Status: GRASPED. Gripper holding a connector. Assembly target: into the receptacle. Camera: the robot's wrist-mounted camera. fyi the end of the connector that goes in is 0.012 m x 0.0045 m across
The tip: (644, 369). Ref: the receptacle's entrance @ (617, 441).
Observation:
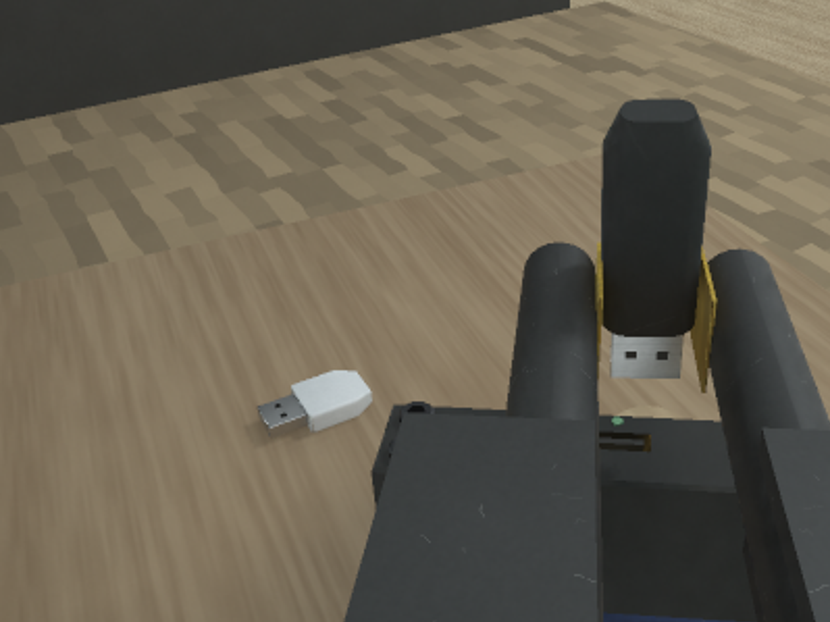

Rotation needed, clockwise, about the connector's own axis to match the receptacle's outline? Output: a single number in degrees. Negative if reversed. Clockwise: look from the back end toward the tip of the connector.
2

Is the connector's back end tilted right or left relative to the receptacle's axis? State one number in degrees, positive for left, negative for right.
1

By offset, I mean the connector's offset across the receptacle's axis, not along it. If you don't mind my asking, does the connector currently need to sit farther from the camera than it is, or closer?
closer

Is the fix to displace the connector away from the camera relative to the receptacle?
No

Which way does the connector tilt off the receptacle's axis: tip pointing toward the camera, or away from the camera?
away

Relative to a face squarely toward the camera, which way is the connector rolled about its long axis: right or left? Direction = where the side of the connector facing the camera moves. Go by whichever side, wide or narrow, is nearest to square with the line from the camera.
right

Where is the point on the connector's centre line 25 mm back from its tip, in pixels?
(650, 257)

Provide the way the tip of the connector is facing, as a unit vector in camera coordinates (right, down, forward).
[0.03, 0.78, 0.63]

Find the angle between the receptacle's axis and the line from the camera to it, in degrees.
48°

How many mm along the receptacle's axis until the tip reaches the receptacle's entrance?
14.7 mm

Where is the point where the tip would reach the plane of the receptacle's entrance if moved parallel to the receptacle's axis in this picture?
(639, 434)
